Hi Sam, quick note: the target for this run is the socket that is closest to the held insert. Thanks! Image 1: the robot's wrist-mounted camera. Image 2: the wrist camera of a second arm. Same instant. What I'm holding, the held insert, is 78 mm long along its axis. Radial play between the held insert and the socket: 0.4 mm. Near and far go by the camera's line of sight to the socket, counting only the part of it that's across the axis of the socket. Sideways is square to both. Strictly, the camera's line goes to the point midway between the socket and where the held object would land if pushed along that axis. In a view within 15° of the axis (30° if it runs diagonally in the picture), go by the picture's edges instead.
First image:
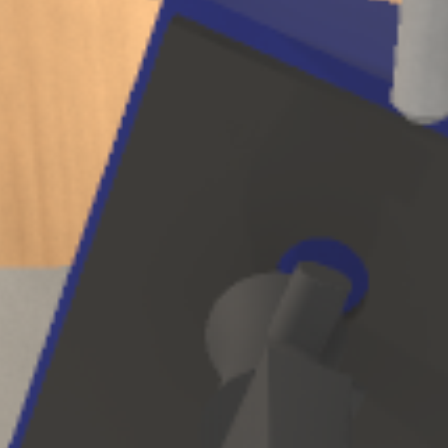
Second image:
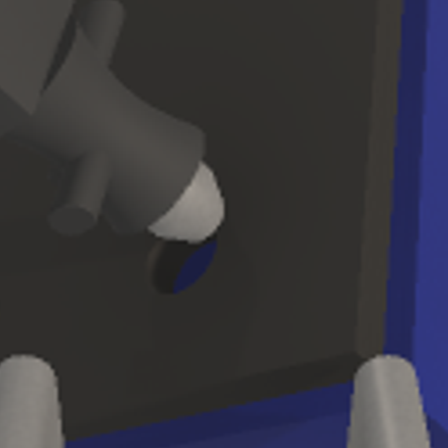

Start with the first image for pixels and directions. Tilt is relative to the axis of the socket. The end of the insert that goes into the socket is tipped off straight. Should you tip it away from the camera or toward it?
away

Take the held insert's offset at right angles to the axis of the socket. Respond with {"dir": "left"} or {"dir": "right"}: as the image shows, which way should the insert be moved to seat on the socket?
{"dir": "right"}

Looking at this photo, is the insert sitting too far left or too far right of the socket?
It's sitting too far left.

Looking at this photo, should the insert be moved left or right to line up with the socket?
It should be moved right.

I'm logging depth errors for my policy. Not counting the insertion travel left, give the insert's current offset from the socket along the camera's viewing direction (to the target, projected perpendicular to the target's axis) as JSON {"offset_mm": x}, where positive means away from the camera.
{"offset_mm": 2}

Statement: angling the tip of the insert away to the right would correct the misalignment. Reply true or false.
true
